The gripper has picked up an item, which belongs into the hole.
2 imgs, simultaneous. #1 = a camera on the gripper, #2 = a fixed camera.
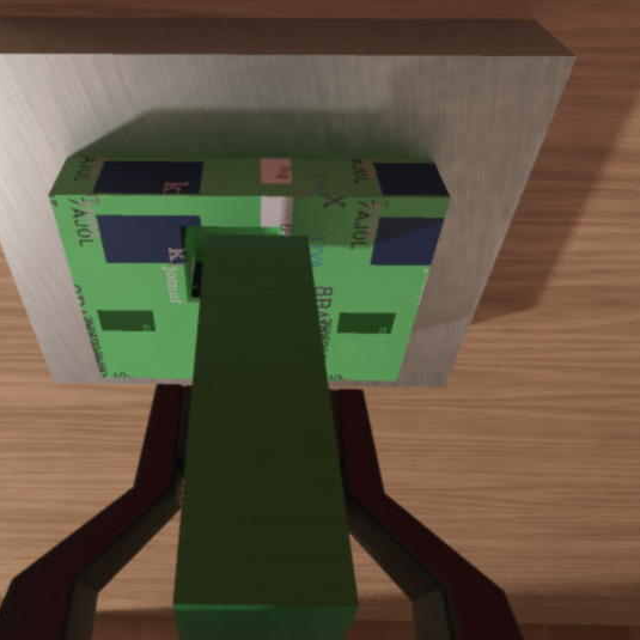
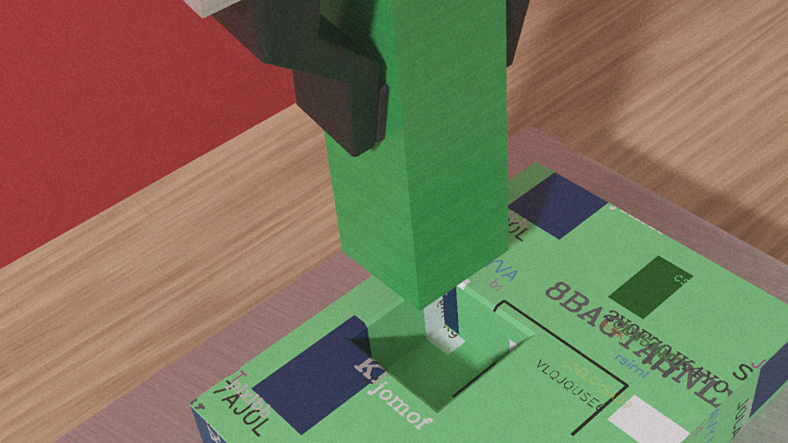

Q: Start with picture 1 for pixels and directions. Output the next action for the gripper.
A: Shift the item 6.3 mm left and 10.4 mm farther from the camera. Then slide it straight in.

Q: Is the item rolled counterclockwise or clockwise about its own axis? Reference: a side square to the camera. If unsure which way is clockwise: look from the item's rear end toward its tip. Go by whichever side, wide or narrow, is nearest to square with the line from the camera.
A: Clockwise
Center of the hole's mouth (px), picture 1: (233, 266)
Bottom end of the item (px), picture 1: (255, 273)
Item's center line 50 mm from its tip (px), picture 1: (258, 429)
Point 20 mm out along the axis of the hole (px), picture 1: (231, 312)
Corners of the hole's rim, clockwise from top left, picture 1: (183, 228), (282, 228), (278, 300), (190, 299)
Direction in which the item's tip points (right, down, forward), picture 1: [0.00, -0.68, 0.74]
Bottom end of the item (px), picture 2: (424, 250)
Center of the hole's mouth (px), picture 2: (439, 335)
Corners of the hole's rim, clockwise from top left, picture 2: (349, 337), (440, 271), (529, 333), (437, 408)
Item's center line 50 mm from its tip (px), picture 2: (408, 61)
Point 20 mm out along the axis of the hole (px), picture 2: (434, 273)
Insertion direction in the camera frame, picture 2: [0.08, 0.74, 0.67]
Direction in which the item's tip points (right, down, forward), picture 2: [0.08, 0.75, 0.66]
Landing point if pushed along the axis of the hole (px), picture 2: (428, 297)
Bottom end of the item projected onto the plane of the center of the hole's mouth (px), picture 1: (255, 239)
